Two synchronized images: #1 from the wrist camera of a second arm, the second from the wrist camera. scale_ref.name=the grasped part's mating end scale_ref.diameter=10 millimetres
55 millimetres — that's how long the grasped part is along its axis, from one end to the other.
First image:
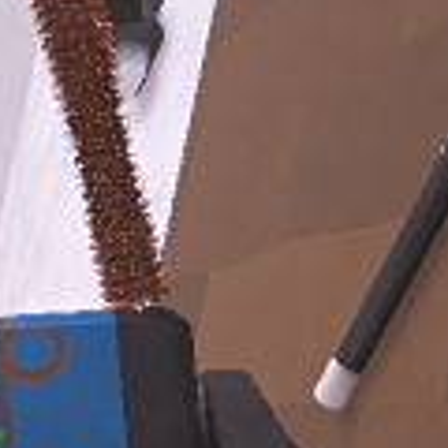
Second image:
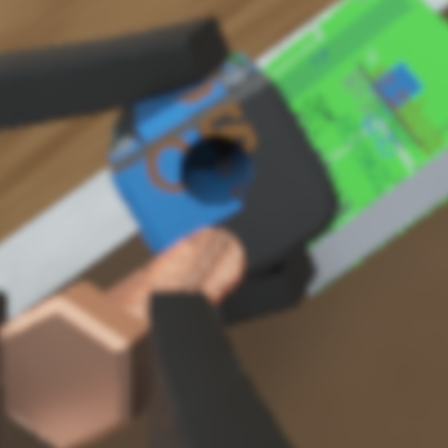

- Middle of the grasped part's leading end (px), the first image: (137, 301)
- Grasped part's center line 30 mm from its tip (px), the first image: (83, 71)
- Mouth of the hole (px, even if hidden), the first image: (51, 329)

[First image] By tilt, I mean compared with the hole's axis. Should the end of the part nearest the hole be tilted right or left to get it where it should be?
left

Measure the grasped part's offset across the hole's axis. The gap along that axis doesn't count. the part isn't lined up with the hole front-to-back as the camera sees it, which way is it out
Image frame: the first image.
forward, toward the camera

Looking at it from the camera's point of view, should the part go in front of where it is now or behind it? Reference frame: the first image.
behind
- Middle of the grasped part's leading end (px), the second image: (213, 259)
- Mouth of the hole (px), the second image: (215, 170)

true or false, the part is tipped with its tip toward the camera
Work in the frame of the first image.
false
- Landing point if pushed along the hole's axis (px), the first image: (138, 314)
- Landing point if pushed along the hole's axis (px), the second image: (212, 256)
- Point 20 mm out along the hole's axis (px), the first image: (40, 189)
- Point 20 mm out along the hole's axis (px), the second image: (226, 198)

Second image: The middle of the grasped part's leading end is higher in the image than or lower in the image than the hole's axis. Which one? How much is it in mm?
Lower, 13.1 mm
